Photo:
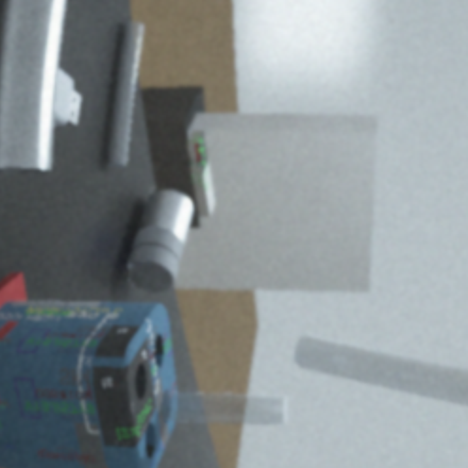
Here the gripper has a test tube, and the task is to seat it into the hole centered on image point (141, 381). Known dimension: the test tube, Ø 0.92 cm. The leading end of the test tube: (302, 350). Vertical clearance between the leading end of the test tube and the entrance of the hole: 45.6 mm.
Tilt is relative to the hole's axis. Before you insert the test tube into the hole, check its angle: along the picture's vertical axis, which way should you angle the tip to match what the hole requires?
Down
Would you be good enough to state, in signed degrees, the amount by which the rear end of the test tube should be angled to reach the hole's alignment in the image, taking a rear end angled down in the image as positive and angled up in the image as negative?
-11°
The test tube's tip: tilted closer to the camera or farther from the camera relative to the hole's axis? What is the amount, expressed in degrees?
farther, 24 degrees
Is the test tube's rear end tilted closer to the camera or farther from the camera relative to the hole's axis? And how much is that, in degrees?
closer, 24 degrees
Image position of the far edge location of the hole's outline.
(146, 381)
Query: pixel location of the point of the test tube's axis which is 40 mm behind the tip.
(440, 381)
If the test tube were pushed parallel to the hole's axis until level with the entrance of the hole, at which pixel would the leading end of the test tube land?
(141, 346)
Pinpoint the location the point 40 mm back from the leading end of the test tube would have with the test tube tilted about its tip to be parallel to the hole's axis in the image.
(448, 353)
